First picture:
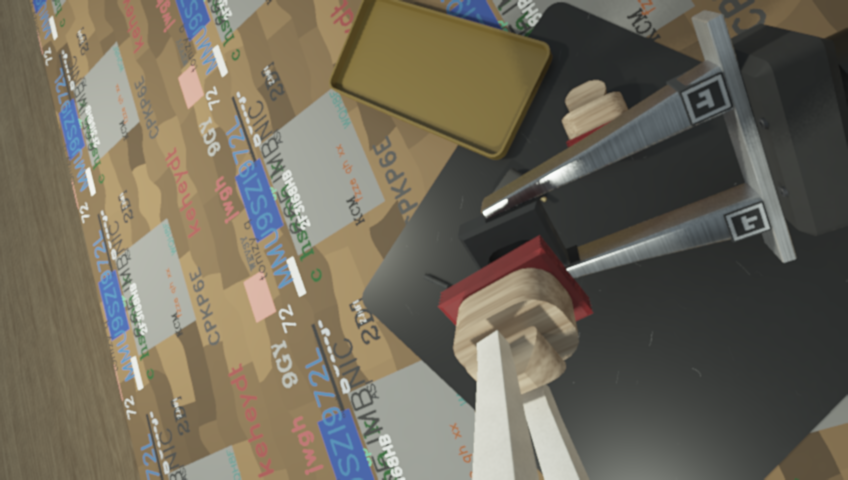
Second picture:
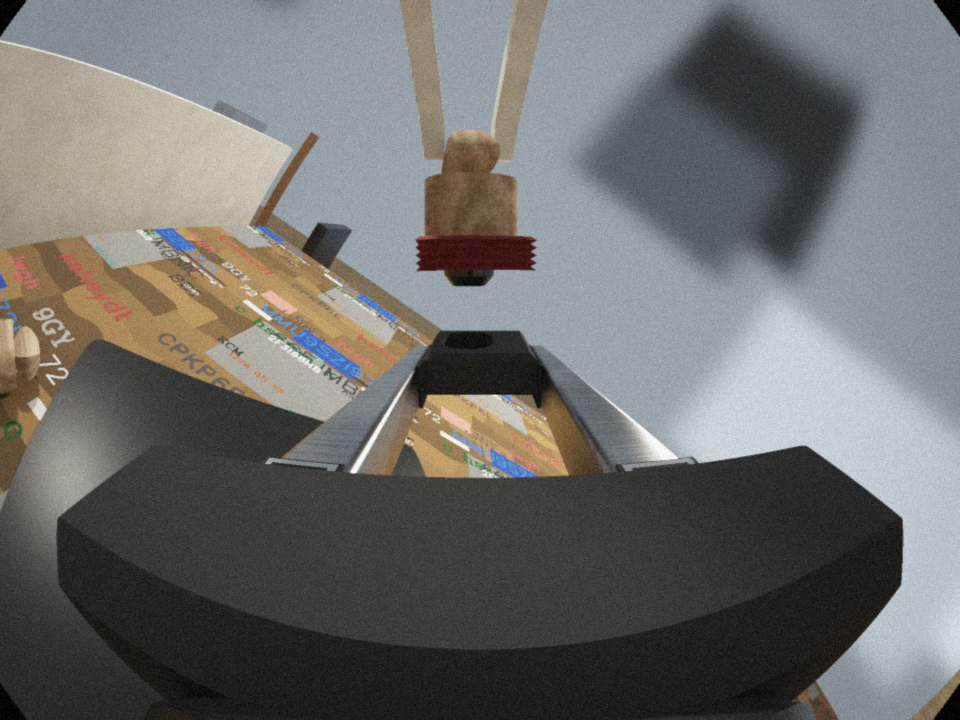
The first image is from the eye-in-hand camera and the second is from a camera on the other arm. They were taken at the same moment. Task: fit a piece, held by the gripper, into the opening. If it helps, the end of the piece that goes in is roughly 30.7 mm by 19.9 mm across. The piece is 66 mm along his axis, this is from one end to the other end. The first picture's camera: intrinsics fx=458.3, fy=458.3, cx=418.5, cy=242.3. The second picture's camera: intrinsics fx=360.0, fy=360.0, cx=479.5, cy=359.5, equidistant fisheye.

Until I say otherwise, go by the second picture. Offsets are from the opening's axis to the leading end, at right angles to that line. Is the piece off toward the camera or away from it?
away
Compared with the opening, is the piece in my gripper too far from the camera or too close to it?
It's too far from the camera.
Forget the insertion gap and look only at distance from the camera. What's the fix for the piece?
Move it toward the camera.
